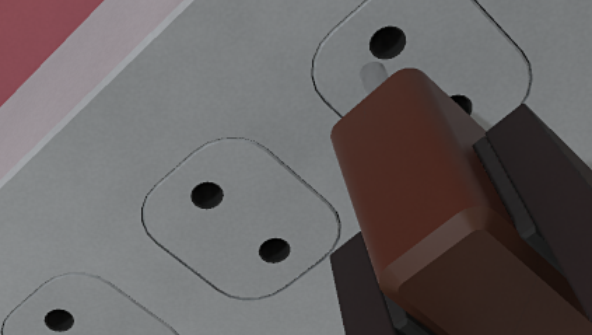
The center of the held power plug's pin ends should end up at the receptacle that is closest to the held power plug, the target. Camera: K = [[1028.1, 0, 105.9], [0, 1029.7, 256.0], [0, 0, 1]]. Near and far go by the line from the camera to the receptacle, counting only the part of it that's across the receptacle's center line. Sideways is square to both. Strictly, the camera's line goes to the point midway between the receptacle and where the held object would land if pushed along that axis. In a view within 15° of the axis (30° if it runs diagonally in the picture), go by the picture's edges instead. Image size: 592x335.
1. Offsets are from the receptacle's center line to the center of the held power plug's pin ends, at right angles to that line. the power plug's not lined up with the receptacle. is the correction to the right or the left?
to the right

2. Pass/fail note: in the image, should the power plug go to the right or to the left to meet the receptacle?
To the right

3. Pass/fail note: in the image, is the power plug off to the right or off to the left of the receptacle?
Off to the left
